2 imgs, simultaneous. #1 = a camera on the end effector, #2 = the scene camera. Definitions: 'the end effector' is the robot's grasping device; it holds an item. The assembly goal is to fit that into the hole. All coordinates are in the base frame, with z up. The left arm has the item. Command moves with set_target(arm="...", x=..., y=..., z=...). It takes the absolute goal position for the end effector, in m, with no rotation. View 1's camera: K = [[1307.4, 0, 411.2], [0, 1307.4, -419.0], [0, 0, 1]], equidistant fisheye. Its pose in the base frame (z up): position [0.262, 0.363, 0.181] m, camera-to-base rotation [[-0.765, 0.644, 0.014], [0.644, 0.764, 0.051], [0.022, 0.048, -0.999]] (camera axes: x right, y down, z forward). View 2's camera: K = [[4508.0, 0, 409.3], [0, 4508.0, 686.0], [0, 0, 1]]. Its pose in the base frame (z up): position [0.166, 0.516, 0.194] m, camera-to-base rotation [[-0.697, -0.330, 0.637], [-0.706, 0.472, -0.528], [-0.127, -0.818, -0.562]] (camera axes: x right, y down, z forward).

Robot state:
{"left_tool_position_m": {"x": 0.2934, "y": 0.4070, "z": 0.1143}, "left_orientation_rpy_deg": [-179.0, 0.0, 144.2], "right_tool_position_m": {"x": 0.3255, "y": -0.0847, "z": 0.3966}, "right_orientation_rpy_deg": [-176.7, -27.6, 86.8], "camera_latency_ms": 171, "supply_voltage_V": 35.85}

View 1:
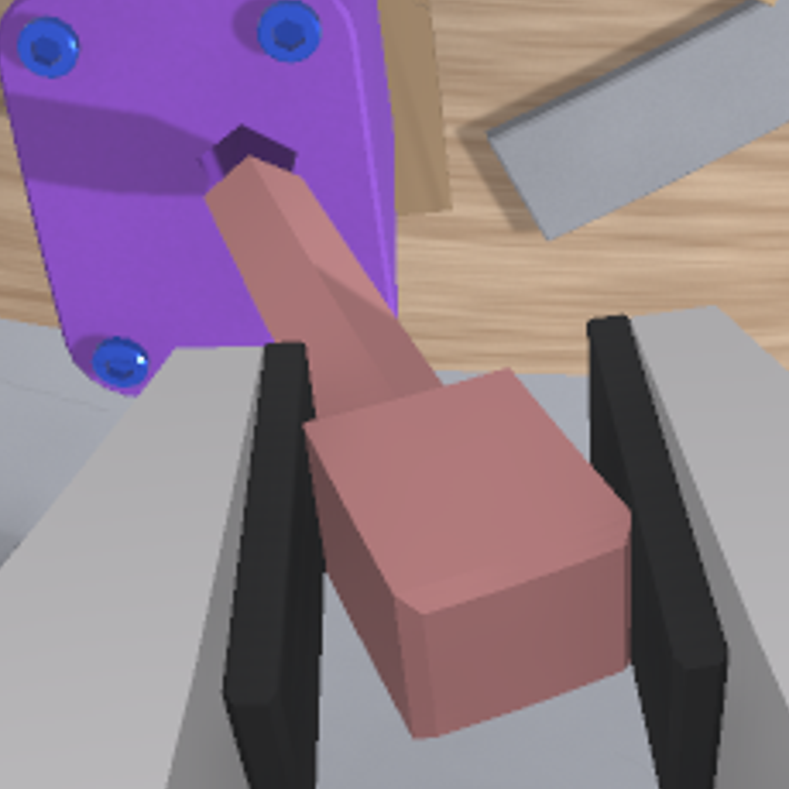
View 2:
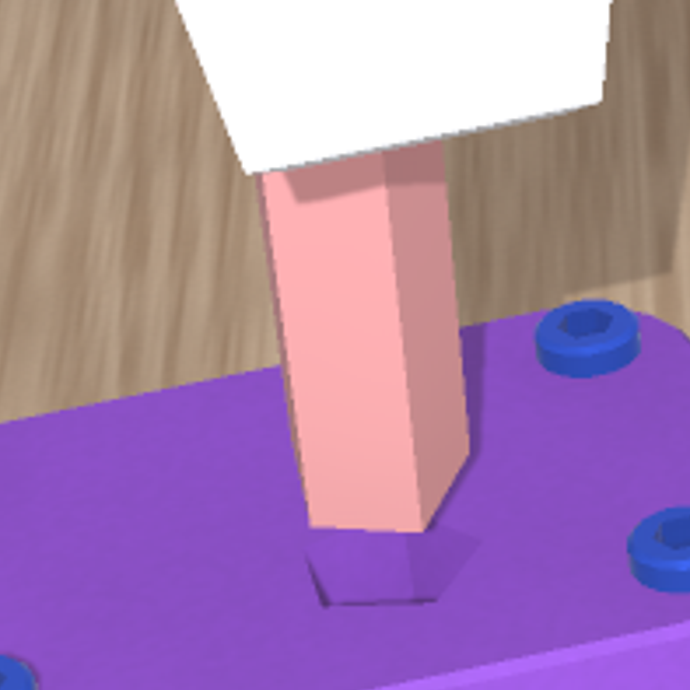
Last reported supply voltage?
35.85 V

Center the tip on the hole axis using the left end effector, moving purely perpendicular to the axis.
set_target(arm="left", x=0.2942, y=0.4065, z=0.1143)
